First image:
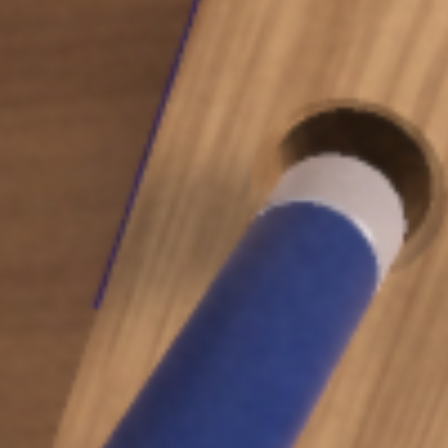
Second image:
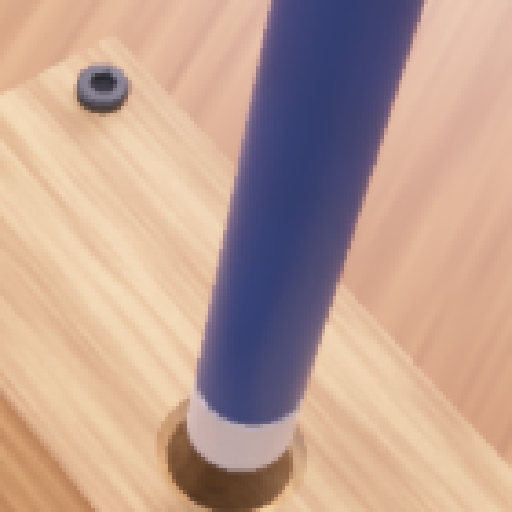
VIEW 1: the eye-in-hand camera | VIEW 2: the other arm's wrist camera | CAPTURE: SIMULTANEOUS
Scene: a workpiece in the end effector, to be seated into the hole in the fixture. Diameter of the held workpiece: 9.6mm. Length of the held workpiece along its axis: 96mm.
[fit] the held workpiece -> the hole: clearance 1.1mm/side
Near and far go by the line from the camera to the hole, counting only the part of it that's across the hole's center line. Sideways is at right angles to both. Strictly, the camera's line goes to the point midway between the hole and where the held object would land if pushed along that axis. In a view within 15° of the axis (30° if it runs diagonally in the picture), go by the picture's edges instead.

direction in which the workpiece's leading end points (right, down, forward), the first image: [0.12, -0.38, 0.92]

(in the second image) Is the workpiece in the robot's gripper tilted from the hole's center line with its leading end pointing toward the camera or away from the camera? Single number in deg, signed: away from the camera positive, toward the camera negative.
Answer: 5

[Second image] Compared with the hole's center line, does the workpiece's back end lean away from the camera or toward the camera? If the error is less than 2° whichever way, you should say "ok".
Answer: toward
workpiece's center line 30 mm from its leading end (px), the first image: [228, 400]
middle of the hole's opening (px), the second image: [231, 452]
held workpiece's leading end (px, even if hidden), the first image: [340, 213]
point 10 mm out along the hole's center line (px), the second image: [250, 393]
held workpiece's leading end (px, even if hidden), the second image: [238, 427]
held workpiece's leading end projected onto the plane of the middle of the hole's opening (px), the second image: [231, 452]
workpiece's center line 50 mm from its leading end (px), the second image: [325, 84]
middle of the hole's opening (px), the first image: [348, 191]
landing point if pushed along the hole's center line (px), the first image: [348, 190]

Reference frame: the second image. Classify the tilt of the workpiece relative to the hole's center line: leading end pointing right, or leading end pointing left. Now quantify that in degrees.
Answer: right, 2°

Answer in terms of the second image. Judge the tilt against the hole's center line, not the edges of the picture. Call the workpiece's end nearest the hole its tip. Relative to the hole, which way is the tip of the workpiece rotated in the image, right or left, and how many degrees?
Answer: Right, 2 degrees

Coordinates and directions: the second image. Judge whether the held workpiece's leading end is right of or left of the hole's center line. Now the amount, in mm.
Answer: 0.0 mm
